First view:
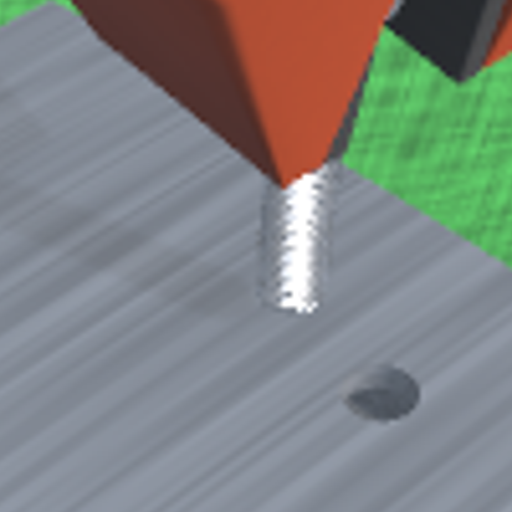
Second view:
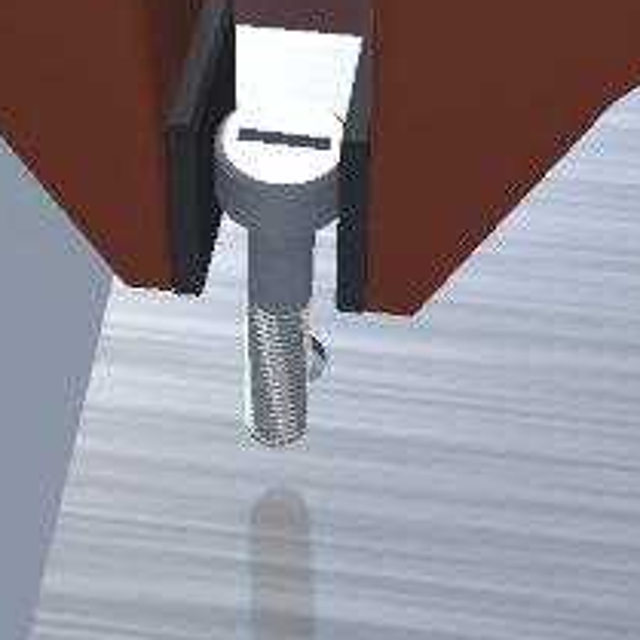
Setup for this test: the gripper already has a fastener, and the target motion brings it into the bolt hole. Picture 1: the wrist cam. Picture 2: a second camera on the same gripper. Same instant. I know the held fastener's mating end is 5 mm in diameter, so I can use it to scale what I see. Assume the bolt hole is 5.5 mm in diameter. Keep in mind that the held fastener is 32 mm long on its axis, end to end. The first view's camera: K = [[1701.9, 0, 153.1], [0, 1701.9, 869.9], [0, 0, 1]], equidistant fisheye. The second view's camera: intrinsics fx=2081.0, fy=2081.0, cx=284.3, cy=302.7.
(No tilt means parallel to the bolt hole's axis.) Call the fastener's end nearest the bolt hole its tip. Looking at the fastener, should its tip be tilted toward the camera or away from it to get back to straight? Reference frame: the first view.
toward
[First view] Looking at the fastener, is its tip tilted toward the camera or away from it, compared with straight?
away
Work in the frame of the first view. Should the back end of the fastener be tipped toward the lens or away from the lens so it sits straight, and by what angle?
Away from the lens, 6.3°
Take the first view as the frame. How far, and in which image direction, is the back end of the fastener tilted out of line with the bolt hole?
3.9° to the right
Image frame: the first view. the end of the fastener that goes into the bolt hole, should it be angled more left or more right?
right
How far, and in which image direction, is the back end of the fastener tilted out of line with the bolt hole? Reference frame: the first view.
3.9° to the right
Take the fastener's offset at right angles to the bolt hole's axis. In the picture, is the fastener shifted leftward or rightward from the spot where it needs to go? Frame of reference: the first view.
It's shifted leftward.
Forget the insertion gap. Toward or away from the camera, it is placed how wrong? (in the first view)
Too far away from the camera
